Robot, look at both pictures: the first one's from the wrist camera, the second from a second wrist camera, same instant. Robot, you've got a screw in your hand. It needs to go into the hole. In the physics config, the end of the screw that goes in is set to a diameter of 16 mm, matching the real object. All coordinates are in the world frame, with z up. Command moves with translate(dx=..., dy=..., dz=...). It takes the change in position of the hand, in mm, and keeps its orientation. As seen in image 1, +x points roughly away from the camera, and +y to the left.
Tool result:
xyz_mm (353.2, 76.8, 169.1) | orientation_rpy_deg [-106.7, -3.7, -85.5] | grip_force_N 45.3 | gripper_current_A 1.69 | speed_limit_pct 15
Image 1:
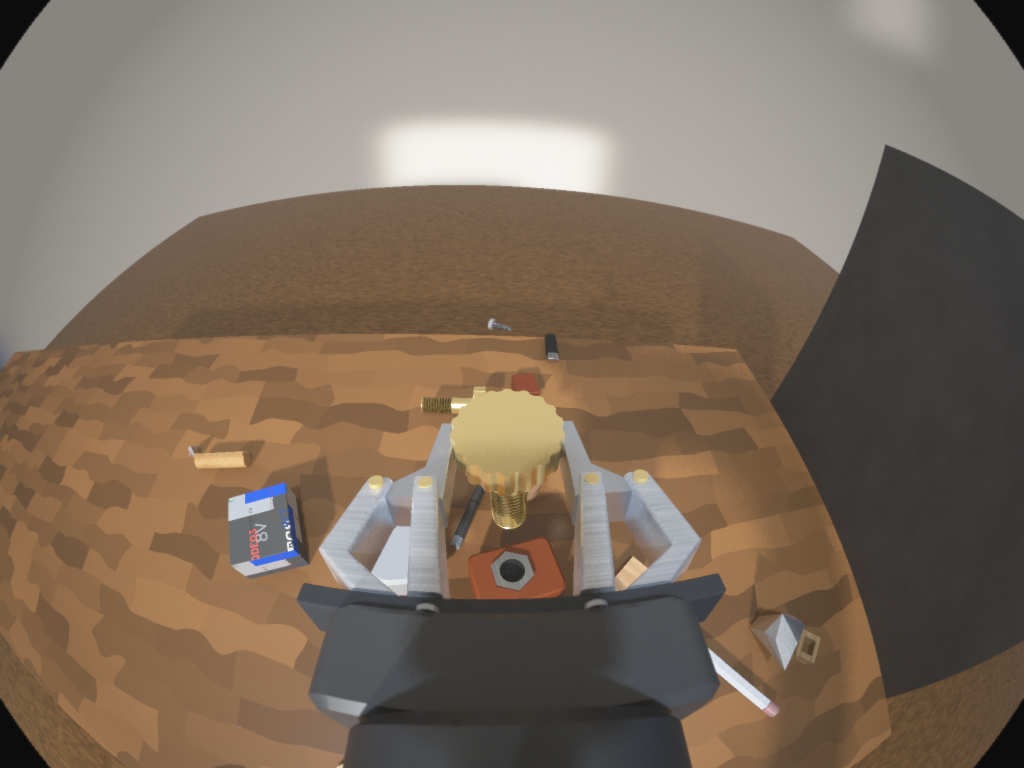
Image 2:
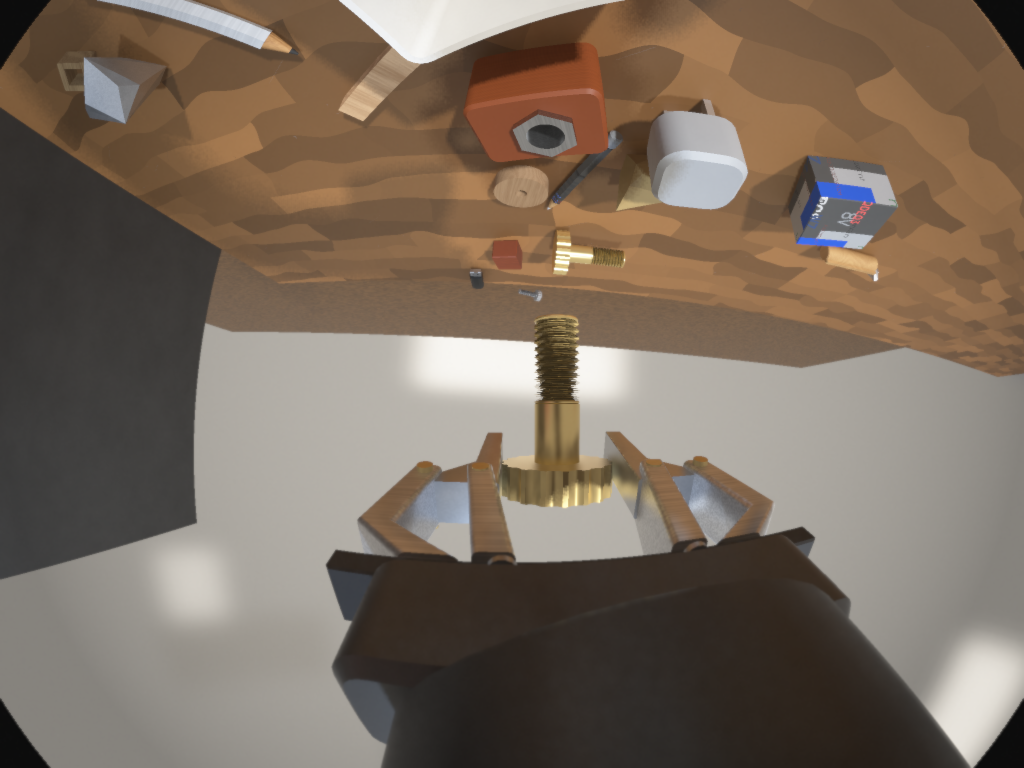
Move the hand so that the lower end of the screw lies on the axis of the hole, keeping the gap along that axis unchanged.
translate(dx=0.4, dy=-6.3, dz=0.0)
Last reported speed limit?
15%
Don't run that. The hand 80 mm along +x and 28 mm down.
translate(dx=80.0, dy=0.0, dz=-28.0)
